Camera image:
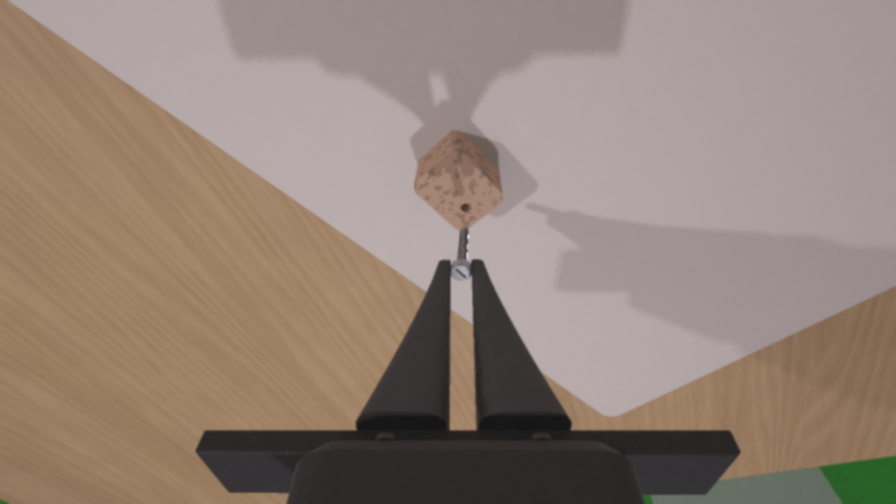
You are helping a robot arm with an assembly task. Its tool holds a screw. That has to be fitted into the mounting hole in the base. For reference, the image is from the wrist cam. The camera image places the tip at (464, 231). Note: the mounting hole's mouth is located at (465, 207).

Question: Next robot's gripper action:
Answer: Swing the screw's rear end 3° right and 3° away from the camera, pivoting on its tip. Move the screw 0.5 mm right and 1.1 mm towards the camera. Then push it straight in.

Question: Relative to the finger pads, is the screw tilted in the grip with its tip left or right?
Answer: right

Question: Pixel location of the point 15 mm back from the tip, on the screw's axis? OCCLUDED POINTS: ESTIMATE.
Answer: (462, 251)

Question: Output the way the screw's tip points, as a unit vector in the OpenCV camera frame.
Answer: [0.08, -0.57, 0.82]

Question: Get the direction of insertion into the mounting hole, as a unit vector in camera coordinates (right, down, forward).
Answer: [0.03, -0.60, 0.80]

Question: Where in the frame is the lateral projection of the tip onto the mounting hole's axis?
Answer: (465, 229)

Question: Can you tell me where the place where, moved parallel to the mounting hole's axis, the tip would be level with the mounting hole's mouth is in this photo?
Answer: (464, 210)

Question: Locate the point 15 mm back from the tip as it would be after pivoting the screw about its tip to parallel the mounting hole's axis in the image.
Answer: (464, 253)
